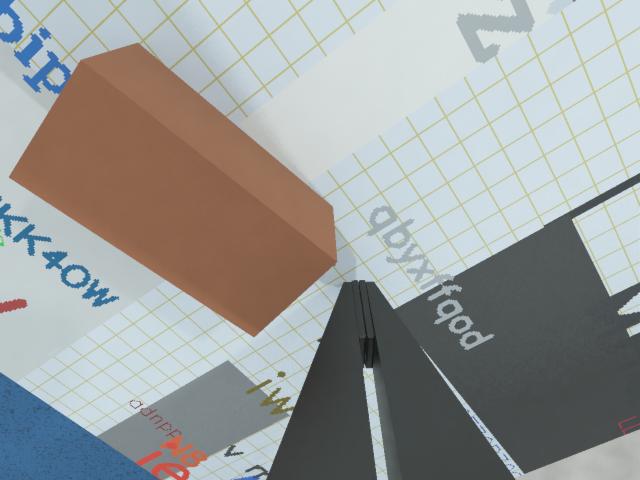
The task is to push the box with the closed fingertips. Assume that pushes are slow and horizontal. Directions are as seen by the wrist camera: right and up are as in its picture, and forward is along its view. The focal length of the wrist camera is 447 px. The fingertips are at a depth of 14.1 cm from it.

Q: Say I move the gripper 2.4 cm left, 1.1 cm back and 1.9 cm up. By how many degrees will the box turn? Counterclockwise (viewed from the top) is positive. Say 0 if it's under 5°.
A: 0
